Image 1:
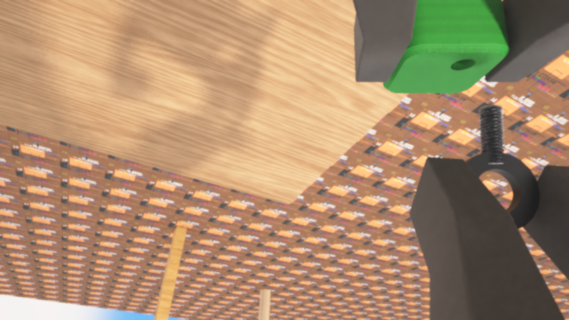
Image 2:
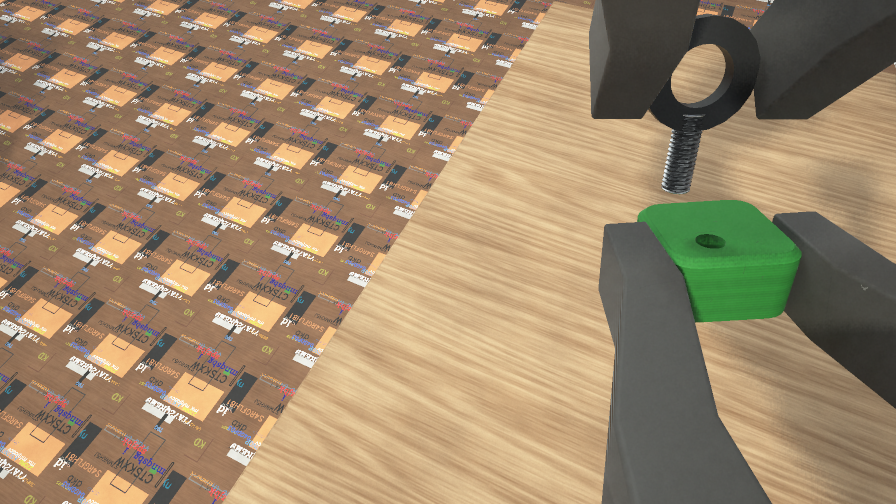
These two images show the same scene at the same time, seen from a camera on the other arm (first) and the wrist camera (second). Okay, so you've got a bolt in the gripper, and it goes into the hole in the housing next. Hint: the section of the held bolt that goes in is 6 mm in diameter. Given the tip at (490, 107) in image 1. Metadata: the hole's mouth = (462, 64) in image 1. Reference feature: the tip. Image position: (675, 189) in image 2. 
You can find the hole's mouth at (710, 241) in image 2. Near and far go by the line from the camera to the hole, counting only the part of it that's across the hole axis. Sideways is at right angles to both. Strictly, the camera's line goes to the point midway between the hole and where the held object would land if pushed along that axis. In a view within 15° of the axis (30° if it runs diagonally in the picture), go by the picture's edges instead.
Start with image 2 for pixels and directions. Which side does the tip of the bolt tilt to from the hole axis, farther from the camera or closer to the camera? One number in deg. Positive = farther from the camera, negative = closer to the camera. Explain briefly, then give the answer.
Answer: If it were straight, the bolt would be seen about 66° from end-on
It's seen about 69° from end-on
Its back end leans 69 - 66 = 3° farther from the camera, so its tip points closer to the camera
=> -3

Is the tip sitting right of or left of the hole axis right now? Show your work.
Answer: Tip at (675, 189), hole at (710, 241)
Gap along the axis ≈ 11.4 mm
Pushed straight in, it lands at (667, 235)
Its miss has a component of 43.5 px left
Scale that way ≈ 4.87 px/mm
Offset = 43.5 / 4.87 = 8.9 mm
=> left

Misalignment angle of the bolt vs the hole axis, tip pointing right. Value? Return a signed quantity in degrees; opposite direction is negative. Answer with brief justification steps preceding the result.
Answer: Tip at (675, 189)
30 mm back along its center line: (705, 40)
If it were straight, that would be at (700, 42)
The difference has a component of 4.7 px right
At about 5.77 px/mm, that's 4.7 / 5.77 = 0.8 mm
Its back end leans asin(0.8 / 30) = 2° that way, so its tip points left
=> -2
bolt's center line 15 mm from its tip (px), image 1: (492, 159)
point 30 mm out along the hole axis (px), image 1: (474, 169)
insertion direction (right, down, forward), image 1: [0.01, -0.97, 0.23]
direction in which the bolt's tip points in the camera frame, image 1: [0.06, -0.98, 0.18]
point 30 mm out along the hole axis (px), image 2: (740, 105)
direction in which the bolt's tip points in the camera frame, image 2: [0.01, 0.87, 0.49]
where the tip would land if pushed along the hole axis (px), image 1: (485, 71)

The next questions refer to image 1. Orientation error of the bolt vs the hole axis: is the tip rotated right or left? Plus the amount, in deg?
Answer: 4° right

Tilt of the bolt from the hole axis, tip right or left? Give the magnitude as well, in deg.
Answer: 4° right

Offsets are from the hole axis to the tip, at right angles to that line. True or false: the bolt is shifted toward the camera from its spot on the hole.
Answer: False

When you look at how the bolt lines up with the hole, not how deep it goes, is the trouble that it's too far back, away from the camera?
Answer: Yes
